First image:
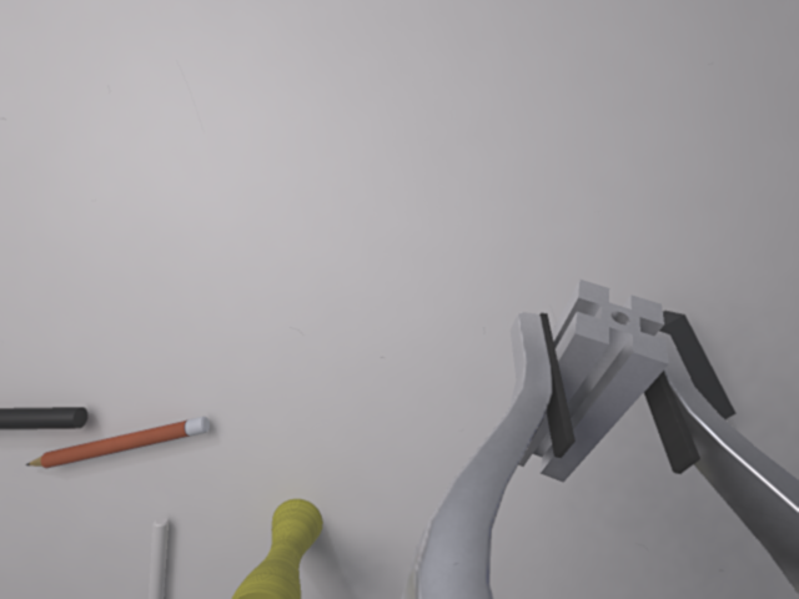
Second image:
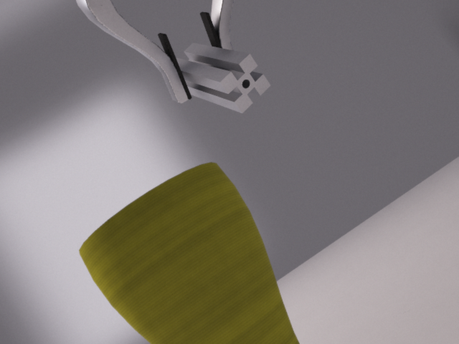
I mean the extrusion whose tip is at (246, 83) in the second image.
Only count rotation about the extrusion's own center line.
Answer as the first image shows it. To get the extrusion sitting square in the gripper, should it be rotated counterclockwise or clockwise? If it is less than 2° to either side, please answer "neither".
Counterclockwise
